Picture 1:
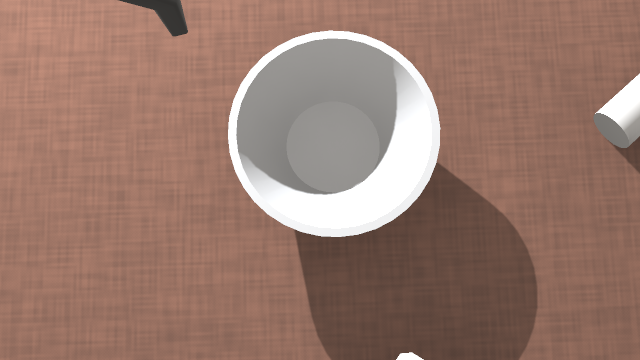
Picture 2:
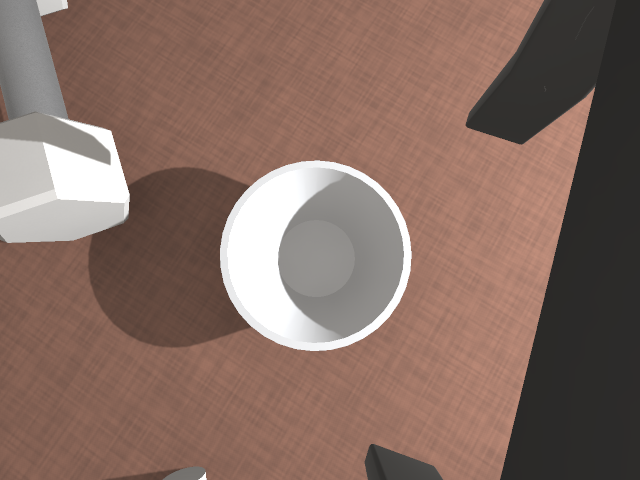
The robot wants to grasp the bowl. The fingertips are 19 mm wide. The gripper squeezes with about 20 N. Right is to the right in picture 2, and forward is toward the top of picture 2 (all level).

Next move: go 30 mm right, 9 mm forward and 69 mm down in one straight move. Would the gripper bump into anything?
No.
